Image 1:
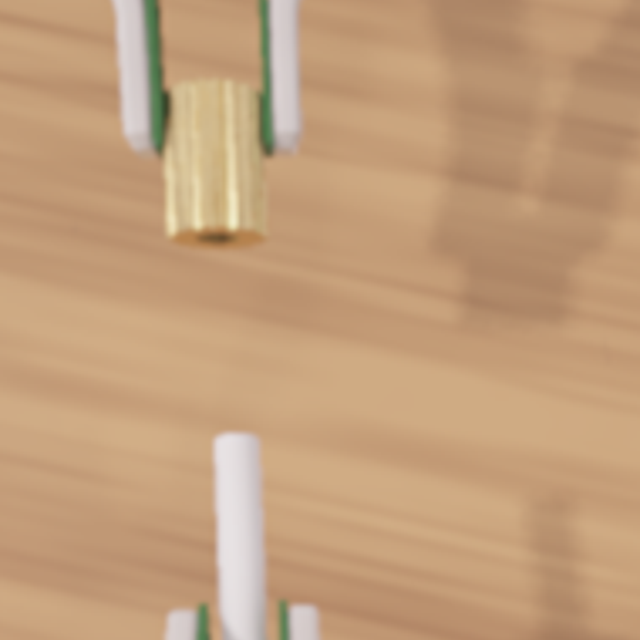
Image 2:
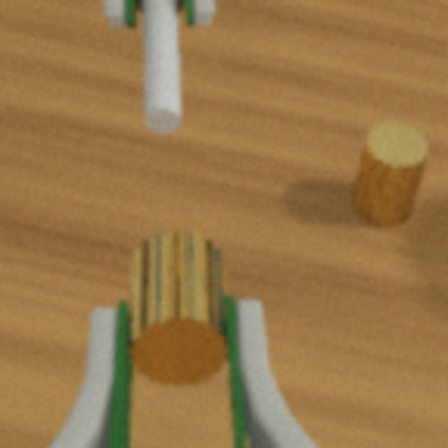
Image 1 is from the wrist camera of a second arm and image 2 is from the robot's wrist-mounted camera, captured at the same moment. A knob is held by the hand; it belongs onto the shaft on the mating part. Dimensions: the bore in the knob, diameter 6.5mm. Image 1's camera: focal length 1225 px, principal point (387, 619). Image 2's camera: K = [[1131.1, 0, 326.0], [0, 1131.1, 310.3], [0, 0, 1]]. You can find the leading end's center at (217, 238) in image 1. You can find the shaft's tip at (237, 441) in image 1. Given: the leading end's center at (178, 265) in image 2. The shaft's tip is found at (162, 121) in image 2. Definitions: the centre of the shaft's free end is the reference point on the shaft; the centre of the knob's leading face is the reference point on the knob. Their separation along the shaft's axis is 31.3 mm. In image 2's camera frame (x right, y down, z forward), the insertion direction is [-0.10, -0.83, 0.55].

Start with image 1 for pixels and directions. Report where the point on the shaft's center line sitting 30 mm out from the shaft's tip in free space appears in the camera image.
(230, 246)
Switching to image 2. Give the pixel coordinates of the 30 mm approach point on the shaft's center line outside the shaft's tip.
(166, 259)
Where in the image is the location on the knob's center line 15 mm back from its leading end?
(178, 329)
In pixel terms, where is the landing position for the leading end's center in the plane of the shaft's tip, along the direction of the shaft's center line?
(173, 120)
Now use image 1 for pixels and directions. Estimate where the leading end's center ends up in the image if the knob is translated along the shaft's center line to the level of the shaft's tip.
(224, 441)
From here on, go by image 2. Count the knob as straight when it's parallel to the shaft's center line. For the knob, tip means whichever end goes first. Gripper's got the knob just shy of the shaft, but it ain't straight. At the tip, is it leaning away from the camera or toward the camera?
Away
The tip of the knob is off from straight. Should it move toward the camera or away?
toward
